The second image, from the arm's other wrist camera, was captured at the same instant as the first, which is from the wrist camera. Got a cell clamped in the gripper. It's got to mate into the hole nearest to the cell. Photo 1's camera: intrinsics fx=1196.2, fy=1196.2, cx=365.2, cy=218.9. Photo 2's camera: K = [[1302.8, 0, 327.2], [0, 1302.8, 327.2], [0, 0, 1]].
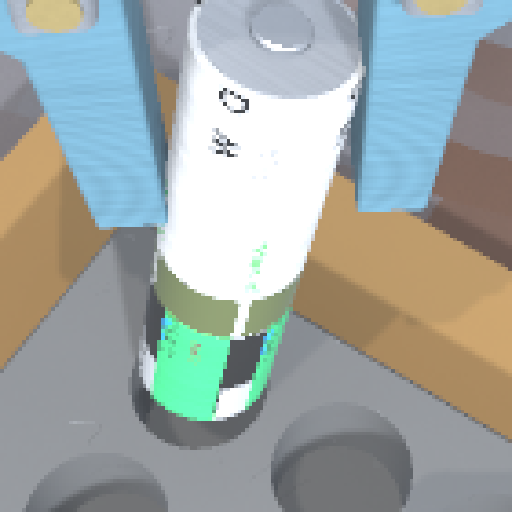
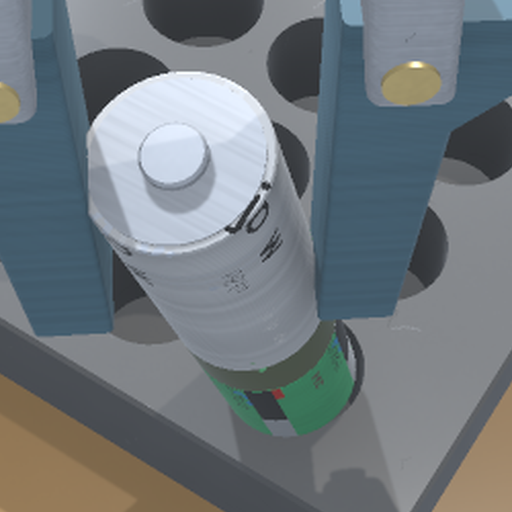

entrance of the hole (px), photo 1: [199, 382]
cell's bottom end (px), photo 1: [204, 363]
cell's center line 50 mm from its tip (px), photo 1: [257, 133]
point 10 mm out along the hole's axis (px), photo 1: [194, 355]
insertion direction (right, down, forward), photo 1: [-0.05, 0.47, 0.88]
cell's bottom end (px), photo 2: [289, 372]
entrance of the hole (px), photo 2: [294, 365]
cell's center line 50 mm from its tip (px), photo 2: [211, 226]
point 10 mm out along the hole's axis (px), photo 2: [296, 331]
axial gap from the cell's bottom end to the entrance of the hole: 2.1 mm
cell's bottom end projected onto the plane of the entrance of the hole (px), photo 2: [288, 378]
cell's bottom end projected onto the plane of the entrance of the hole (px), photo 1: [205, 368]
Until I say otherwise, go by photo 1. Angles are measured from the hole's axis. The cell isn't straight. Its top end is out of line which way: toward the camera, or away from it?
away
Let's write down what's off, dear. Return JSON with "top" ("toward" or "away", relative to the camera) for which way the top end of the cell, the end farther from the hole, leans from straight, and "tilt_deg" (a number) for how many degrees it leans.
{"top": "away", "tilt_deg": 6.3}
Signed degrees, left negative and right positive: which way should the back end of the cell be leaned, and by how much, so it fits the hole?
-12.0°
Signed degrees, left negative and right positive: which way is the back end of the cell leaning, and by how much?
+12.0°
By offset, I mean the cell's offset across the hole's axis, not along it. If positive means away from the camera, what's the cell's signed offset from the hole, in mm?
+1.8 mm
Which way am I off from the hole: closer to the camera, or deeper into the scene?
Deeper into the scene.
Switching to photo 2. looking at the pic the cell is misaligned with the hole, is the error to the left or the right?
to the left
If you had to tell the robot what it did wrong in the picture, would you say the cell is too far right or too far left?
I'd say it's too far left.
